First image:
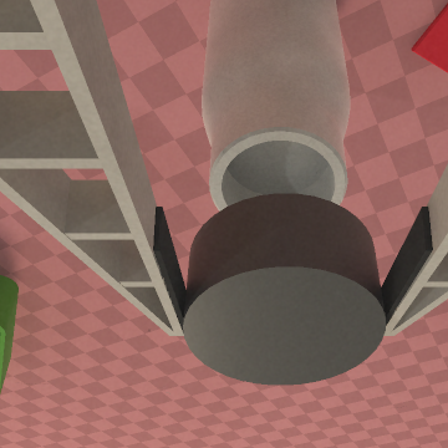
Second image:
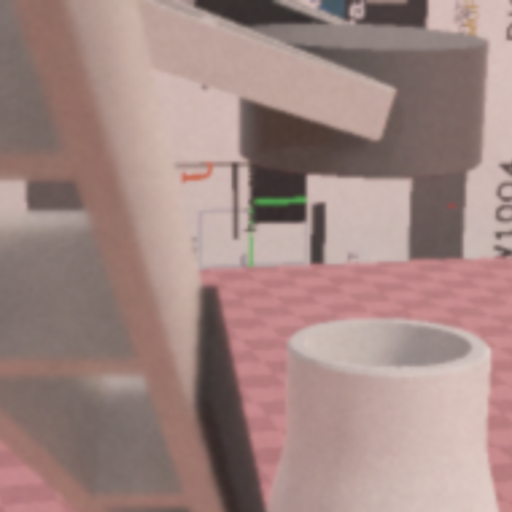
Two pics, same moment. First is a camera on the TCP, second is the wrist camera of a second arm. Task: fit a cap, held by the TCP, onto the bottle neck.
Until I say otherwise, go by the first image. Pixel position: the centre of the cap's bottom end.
(281, 263)

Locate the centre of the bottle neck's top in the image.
(278, 188)

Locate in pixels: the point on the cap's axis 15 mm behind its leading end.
(283, 315)

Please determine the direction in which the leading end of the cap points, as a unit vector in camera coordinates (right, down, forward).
[0.00, -0.82, 0.58]

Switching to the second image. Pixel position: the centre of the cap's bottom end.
(360, 157)

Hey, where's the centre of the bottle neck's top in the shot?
(389, 343)

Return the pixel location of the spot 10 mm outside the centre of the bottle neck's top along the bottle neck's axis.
(390, 288)

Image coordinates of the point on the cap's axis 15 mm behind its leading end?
(363, 66)

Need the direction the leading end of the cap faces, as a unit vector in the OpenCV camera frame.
[-0.04, 0.90, 0.43]

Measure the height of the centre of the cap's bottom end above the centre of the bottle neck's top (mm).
32.5 mm

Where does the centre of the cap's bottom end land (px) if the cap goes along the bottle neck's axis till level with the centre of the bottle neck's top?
(356, 341)

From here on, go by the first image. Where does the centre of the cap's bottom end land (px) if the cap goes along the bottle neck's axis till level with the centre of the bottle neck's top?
(278, 170)

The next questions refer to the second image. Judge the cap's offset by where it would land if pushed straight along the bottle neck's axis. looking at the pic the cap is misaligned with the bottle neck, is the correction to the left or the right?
to the right

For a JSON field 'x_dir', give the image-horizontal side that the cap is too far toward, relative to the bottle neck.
left

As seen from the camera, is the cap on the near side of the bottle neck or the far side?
far

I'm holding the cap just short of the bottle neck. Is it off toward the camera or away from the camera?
It's off away from the camera.

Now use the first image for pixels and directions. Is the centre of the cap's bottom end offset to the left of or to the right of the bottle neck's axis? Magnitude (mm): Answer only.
Right, 0.3 mm

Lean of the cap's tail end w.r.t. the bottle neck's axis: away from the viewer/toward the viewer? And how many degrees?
0.0 deg
